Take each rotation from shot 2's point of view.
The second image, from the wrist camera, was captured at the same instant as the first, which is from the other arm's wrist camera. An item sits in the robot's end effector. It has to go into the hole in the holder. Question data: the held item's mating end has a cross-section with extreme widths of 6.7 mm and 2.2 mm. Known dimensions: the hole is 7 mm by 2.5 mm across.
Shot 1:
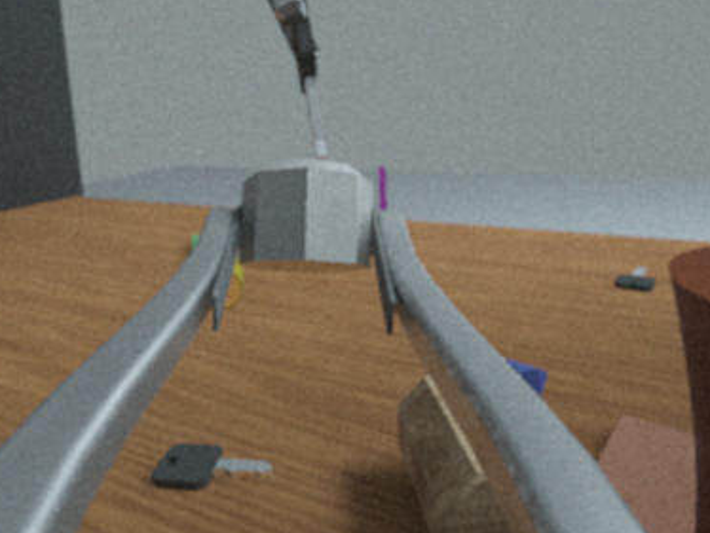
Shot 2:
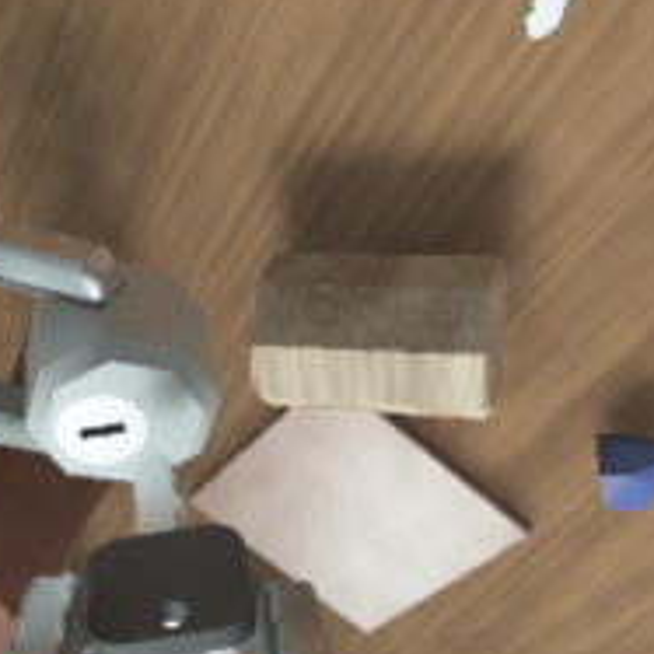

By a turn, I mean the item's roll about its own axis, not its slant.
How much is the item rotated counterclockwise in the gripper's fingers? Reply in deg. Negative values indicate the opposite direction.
10
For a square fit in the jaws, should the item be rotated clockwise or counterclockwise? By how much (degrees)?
clockwise, 10°
